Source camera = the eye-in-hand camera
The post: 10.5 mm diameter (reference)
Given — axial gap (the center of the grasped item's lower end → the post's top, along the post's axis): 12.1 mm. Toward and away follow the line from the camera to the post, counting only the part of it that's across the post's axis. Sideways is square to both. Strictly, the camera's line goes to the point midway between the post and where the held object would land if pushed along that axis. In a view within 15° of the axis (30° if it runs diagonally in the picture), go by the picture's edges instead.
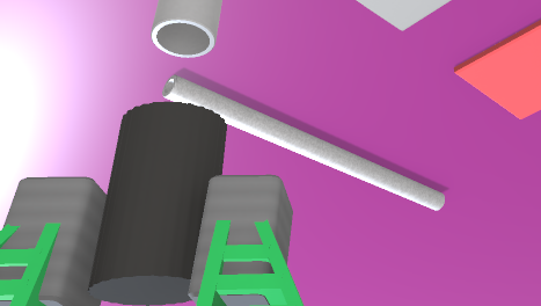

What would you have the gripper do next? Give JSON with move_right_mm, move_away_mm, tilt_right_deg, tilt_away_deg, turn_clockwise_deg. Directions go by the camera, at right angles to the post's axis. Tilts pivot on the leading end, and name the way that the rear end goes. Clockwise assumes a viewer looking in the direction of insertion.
{"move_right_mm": -1.3, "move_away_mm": -8.0, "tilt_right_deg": -2, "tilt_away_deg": -7, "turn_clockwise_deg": 0}
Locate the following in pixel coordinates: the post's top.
(183, 39)
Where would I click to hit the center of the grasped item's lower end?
(175, 124)
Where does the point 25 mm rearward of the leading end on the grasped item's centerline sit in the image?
(152, 274)
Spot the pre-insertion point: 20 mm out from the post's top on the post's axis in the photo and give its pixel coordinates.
(163, 138)
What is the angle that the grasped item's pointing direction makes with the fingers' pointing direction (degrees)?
4°
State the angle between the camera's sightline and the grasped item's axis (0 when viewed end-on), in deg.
64°
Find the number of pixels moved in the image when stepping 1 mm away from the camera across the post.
3.7
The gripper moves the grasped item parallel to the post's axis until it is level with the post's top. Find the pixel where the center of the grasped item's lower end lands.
(186, 68)
